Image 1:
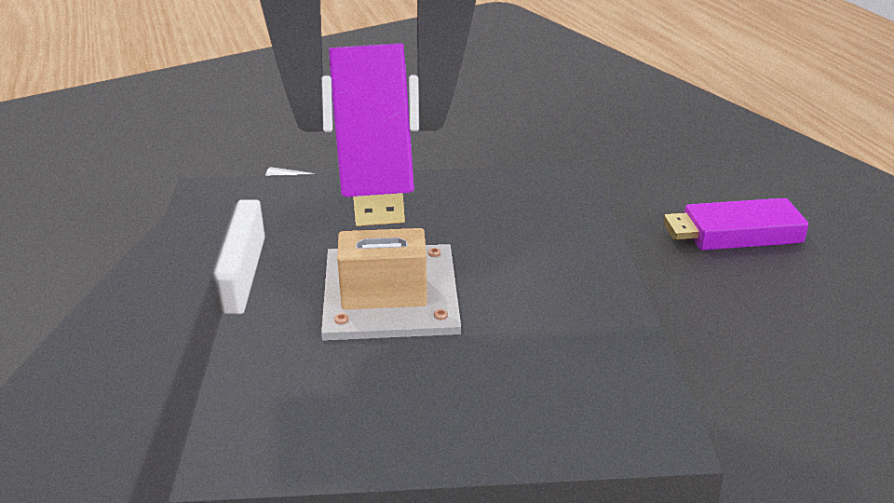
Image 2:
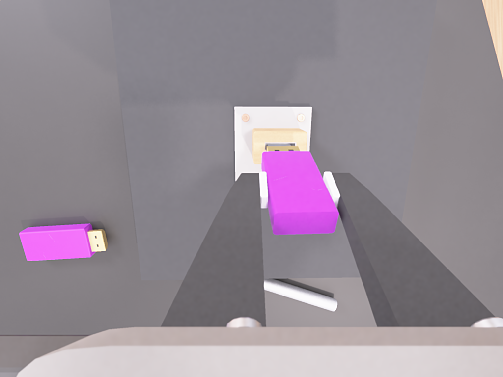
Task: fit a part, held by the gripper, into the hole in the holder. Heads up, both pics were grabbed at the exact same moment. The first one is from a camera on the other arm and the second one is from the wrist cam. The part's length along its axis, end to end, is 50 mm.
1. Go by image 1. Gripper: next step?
Swing the part's rear end 18° towards the camera, pivoting on its tip. Then push it straight in.
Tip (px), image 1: (380, 222)
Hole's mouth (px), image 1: (381, 243)
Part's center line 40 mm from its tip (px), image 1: (369, 81)
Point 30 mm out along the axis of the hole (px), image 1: (377, 150)
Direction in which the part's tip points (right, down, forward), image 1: [0.06, 0.97, 0.25]
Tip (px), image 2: (282, 150)
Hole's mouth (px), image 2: (280, 148)
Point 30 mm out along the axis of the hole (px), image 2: (289, 160)
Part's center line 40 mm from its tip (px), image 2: (299, 204)
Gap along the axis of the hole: 0.0069 m
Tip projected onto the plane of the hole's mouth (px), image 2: (280, 148)
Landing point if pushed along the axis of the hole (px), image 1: (381, 243)
